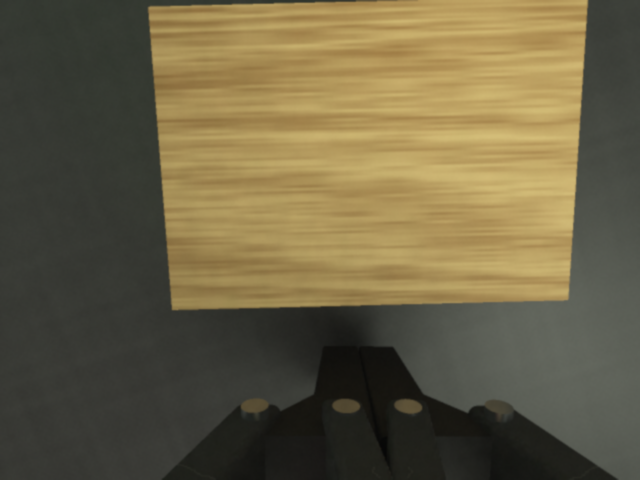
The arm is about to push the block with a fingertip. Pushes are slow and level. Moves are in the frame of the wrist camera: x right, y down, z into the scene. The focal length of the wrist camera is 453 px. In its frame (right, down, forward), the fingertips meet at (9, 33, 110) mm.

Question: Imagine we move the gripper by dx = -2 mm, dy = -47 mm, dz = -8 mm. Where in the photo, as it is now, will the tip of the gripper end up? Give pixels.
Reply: (352, 177)

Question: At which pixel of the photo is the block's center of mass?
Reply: (357, 162)

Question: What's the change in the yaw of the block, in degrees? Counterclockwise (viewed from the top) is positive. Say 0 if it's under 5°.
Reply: 0
